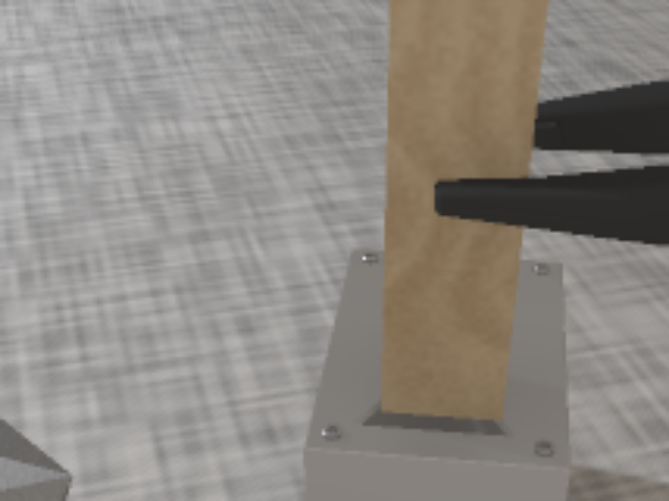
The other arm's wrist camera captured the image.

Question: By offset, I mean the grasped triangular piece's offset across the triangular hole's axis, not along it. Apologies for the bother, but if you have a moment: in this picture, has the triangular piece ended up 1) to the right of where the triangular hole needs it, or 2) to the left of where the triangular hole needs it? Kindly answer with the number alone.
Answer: 1
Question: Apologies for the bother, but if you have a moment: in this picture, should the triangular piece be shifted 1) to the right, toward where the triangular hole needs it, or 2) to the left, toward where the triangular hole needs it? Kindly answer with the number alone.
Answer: 2
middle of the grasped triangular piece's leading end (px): (443, 395)
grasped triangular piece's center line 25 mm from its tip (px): (449, 299)
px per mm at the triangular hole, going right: 4.5
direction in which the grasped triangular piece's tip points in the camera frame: [-0.01, 0.77, 0.64]
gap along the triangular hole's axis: 2 mm
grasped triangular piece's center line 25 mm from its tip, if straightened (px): (449, 299)
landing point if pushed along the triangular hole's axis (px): (442, 402)
